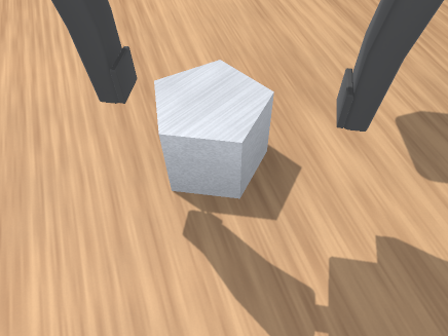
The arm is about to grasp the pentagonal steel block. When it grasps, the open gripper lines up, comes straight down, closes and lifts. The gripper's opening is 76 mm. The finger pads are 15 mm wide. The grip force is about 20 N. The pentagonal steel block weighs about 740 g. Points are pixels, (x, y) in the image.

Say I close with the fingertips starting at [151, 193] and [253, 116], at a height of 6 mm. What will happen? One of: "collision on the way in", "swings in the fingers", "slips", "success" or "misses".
success
